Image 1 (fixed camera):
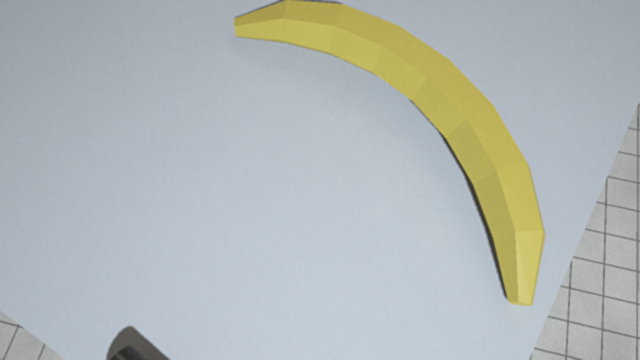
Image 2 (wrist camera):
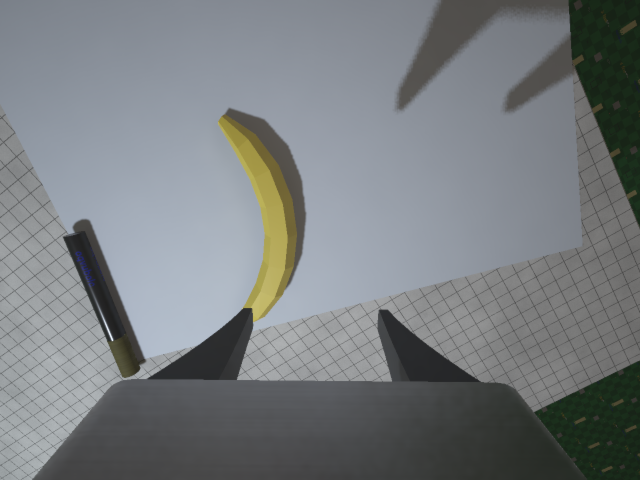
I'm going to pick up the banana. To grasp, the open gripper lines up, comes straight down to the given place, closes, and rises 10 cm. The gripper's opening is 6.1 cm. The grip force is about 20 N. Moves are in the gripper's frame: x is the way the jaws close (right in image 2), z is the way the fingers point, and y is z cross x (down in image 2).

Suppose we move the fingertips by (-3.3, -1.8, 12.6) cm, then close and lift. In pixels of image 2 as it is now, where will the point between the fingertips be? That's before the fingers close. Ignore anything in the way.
(277, 221)

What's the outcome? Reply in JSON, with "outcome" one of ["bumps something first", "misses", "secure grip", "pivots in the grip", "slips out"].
{"outcome": "secure grip"}

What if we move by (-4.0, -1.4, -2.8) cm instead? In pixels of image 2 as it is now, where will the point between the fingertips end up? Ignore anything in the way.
(213, 320)

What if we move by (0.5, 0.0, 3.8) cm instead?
(324, 285)

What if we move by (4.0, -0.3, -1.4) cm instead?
(404, 329)

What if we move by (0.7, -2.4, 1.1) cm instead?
(330, 265)
